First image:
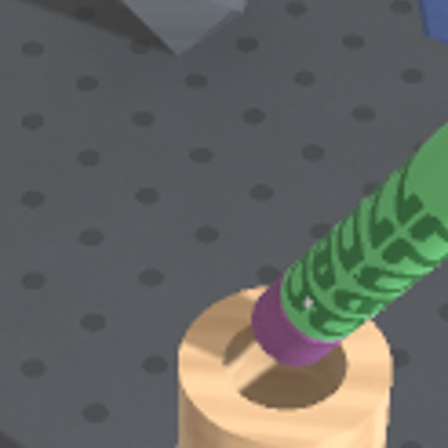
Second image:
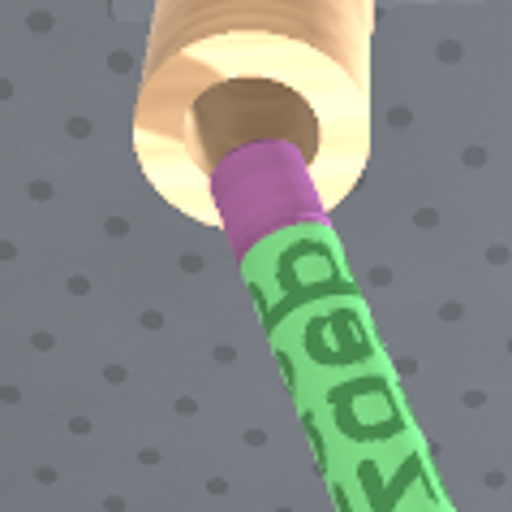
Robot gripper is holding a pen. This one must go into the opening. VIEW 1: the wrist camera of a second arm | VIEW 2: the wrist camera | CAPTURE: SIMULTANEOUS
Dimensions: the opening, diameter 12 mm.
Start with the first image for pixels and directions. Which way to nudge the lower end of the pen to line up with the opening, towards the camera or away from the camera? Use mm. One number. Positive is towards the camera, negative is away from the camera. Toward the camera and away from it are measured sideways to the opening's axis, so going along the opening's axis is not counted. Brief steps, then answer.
The first image: leading end at (289, 326), opening at (285, 362)
The second image: leading end at (251, 162), opening at (251, 135)
Let g be the gap along the axis, d the offset away from the first image's camera, and s the offset to the right in the first image
s ≈ 0.3 mm
In the first image it looks 3.5 mm out along the axis: 0.67 g + 0.75 d = 3.5
In the second image it looks 2.3 mm out along the axis: 0.55 g - 0.81 d - 0.19 s = 2.3
Solving: g = 4.8 mm, d = 0.4 mm
So: 0.4
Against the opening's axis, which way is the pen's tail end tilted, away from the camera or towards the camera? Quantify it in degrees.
24° towards
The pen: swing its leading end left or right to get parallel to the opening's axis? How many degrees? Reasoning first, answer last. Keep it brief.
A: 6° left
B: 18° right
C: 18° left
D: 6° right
Leading end at (289, 326)
30 mm back along its center line: (406, 226)
If it were straight, that would be at (302, 94)
The difference has a component of 109.3 px right
At about 11.71 px/mm, that's 109.3 / 11.71 = 9.3 mm
Its tail end leans asin(9.3 / 30) = 18° that way, so its leading end points left
So: B
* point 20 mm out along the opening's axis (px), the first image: (292, 217)
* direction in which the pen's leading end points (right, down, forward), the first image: [-0.30, 0.32, 0.90]
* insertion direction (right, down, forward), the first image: [-0.02, 0.71, 0.71]
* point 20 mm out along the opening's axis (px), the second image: (239, 277)
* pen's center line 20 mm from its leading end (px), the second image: (332, 359)
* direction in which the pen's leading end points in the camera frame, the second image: [-0.38, -0.84, 0.39]
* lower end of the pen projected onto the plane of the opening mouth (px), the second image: (254, 131)
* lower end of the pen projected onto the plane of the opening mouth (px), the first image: (288, 360)
